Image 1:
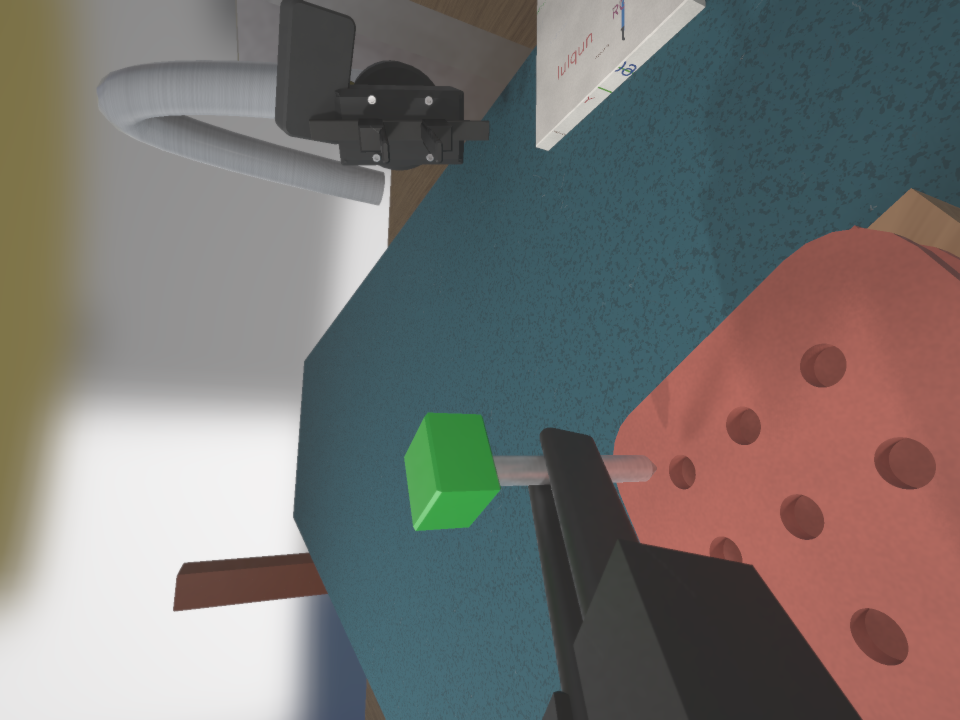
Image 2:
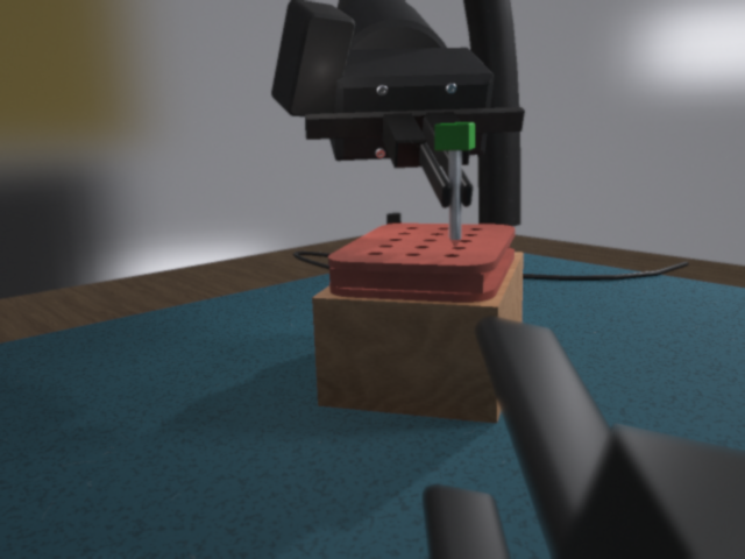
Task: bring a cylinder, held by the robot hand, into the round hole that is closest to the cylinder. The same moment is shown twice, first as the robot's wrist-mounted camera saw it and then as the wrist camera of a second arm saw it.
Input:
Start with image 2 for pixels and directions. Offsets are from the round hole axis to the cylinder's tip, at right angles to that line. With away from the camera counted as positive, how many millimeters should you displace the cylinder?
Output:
2 mm

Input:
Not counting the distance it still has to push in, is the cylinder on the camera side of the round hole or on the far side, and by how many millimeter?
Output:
On the camera side, 2 mm.

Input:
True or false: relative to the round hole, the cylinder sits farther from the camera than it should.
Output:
False

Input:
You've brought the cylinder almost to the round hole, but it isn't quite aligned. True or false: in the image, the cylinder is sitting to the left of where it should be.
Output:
False

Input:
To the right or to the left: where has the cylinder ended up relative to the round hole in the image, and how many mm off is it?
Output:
To the right, 1 mm

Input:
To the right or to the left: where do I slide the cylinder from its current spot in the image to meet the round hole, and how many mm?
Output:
To the left, 1 mm
